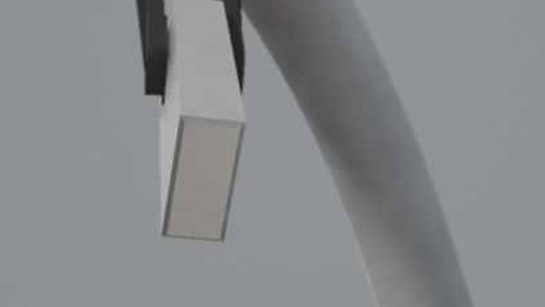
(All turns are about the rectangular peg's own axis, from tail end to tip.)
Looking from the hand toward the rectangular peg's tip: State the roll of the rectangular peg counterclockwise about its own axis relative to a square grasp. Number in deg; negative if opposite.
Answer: 4
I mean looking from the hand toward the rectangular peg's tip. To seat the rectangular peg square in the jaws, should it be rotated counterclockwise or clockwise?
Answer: Clockwise
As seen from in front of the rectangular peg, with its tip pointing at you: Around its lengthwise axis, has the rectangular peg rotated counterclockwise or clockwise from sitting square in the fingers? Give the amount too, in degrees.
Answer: Clockwise, 4°
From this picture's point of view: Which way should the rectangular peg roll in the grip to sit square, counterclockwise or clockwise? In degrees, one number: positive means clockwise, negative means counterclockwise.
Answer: -4
